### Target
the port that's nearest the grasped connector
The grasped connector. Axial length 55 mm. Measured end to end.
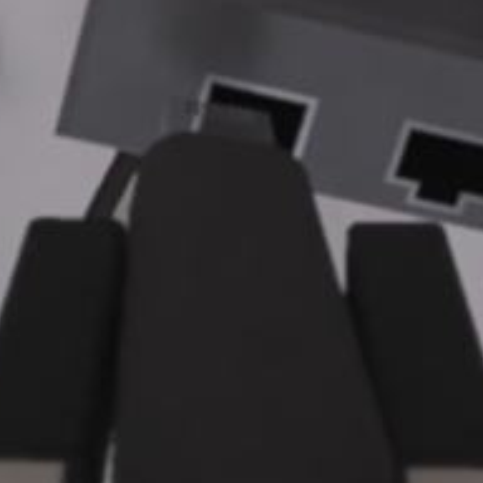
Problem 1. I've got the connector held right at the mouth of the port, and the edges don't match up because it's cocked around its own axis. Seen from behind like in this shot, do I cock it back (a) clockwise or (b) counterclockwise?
a
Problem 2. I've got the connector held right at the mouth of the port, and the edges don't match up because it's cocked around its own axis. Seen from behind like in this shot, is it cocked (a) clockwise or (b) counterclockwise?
b
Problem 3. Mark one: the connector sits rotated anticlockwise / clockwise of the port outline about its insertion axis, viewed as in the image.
anticlockwise
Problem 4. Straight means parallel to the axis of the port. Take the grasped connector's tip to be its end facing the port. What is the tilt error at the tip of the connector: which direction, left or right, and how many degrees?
Left, 3°
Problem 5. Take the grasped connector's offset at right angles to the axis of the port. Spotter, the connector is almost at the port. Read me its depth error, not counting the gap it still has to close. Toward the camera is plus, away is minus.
+2.2 mm
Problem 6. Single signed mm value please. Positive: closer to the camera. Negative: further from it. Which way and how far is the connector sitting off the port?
2.2
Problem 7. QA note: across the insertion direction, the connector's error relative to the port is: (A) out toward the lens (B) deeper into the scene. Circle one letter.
A
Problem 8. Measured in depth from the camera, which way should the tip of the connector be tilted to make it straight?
Toward the camera
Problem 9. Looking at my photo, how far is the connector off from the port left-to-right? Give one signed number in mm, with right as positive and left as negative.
-4.9 mm
